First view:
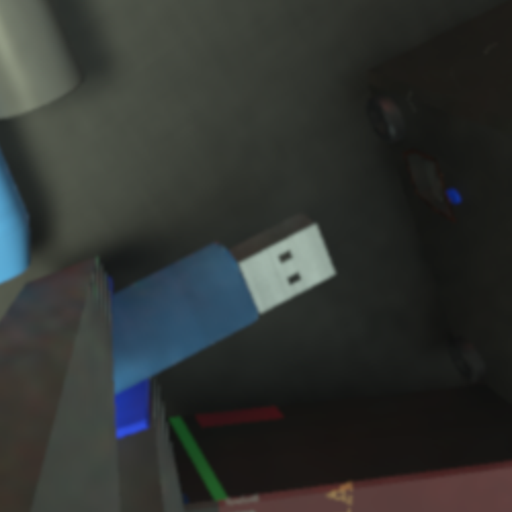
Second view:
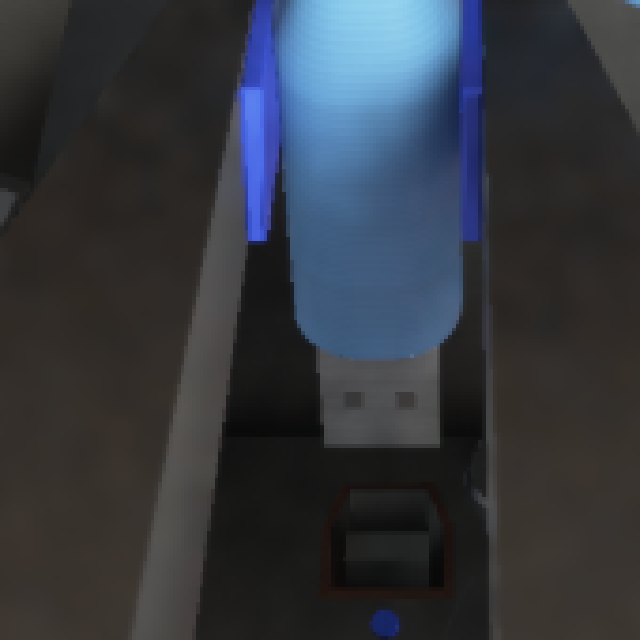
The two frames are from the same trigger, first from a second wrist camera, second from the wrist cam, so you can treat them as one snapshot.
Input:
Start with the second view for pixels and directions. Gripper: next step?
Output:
It's lined up and straight, so slide it straight in.
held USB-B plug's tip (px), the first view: [315, 239]
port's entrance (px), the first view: [427, 181]
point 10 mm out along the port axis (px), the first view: [365, 214]
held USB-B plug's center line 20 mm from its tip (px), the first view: [185, 306]
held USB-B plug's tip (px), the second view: [383, 402]
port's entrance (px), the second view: [387, 539]
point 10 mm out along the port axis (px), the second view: [384, 464]
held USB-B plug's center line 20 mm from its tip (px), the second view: [375, 220]
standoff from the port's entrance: 18 mm
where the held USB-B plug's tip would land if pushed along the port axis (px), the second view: [388, 539]
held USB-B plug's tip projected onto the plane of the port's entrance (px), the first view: [427, 181]
